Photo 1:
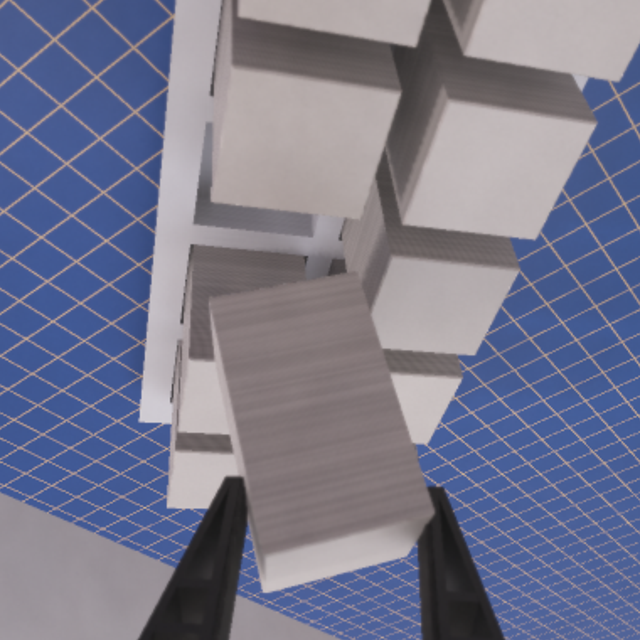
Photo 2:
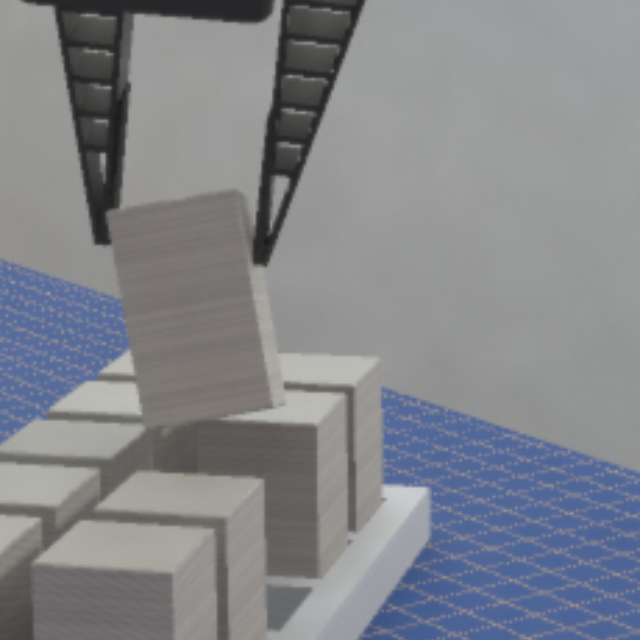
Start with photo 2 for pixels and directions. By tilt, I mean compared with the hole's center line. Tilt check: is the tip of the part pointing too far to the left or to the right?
right
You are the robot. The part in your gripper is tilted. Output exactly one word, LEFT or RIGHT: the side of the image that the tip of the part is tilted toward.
RIGHT
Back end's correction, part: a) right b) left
a
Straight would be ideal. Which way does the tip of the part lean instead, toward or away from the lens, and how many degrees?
Toward the lens, 14°
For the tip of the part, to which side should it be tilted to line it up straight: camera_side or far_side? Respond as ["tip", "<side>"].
["tip", "far_side"]
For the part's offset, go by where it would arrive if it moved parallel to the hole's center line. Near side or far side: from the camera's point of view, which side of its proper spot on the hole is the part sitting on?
Far side
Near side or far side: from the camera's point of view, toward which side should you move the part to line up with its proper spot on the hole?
Near side
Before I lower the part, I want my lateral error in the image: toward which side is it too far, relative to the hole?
The left.
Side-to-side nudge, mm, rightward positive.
2 mm
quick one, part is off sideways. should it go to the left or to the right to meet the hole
to the right
